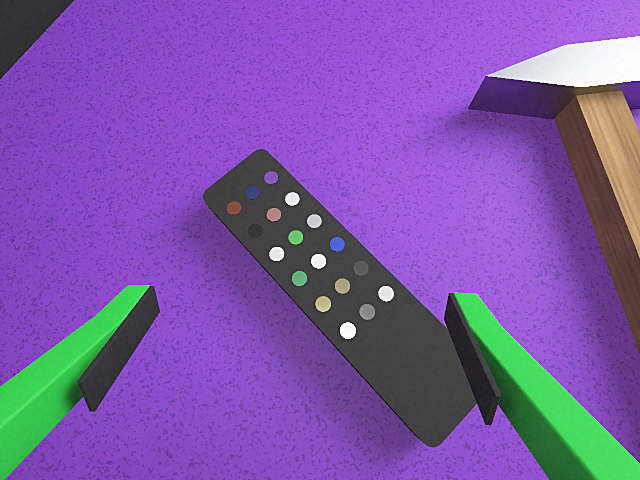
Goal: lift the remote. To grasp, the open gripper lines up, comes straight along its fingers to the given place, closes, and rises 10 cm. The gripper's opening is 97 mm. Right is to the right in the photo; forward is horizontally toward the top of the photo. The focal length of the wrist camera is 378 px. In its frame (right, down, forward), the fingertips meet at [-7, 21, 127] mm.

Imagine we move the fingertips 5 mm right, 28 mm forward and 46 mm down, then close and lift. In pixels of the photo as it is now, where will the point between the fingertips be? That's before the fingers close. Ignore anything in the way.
[319, 257]

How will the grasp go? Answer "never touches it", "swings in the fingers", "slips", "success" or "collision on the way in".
slips

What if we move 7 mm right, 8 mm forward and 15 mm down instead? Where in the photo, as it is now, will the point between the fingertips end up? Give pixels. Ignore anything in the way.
[322, 286]

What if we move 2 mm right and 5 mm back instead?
[305, 317]

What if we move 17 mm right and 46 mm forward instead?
[347, 178]

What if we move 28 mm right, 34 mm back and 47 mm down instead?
[372, 397]

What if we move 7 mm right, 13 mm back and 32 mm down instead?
[323, 346]

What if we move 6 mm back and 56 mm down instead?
[308, 331]

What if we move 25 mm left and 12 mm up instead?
[215, 296]
